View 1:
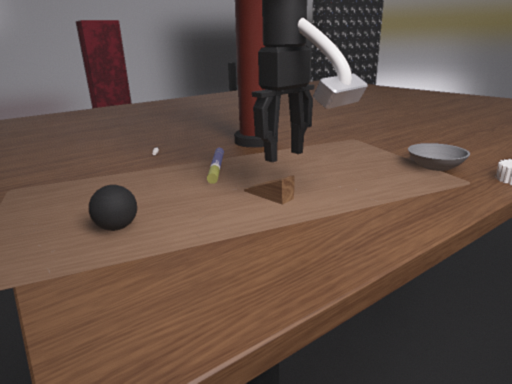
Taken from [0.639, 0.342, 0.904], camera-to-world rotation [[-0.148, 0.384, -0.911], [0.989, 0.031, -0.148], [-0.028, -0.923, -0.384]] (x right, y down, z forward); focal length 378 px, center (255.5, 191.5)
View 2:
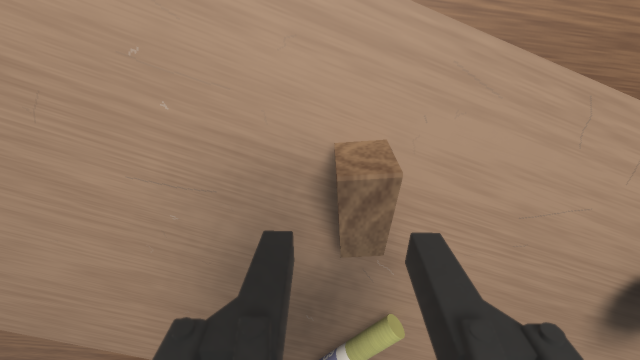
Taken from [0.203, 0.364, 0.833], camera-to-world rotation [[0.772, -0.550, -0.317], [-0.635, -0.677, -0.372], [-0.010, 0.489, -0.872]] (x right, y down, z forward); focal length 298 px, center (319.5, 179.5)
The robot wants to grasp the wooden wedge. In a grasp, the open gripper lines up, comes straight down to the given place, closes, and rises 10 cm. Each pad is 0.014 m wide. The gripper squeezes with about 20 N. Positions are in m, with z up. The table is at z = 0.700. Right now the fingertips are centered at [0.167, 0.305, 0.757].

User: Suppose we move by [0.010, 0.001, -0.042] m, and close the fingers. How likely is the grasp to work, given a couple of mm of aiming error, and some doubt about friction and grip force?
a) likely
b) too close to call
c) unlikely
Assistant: a

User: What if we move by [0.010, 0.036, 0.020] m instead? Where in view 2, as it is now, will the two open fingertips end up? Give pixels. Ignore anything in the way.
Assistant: [209, 193] and [382, 195]

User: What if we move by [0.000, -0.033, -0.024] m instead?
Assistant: [347, 254] and [433, 255]

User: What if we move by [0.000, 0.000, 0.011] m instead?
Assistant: [290, 273] and [416, 274]
